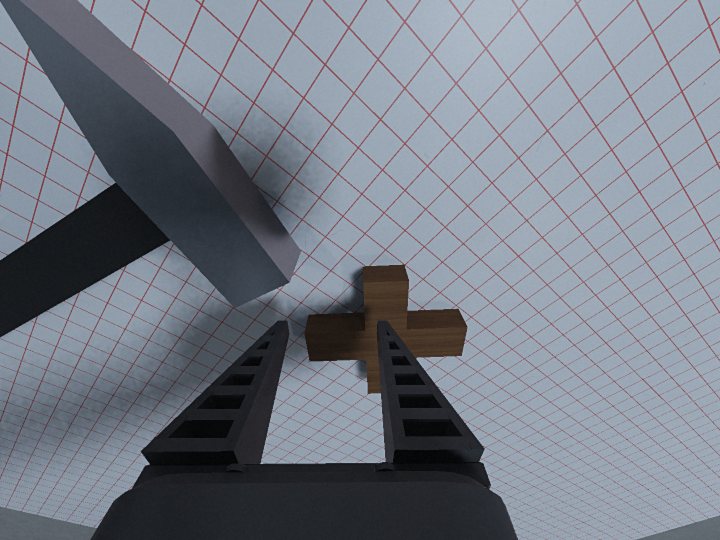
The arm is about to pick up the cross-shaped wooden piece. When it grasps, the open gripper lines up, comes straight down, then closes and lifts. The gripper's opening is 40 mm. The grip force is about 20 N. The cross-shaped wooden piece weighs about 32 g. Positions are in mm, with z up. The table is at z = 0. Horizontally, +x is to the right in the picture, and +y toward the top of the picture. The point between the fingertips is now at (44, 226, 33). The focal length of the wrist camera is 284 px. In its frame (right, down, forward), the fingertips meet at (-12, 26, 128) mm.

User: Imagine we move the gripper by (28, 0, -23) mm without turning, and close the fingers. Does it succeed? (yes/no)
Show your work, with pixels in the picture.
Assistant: Open fingertips: (351, 296) and (427, 296)
Their height above the table: 10 mm
Way in: clear.
The fingers overlap it by 6 mm from their tips.
Width at the pads: 21 mm
Once gripped, the pads press on it head-on.
Weight: about 32 g
Center of mass: (384, 335), 29 mm horizontally from the middle of where it's gripped
The pads can hold that.
Answer: yes

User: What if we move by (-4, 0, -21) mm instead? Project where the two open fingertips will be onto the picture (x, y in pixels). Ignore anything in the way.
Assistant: (289, 299) and (367, 299)

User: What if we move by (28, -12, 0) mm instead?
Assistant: (350, 346) and (434, 346)

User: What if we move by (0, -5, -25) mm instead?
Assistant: (299, 302) and (373, 302)
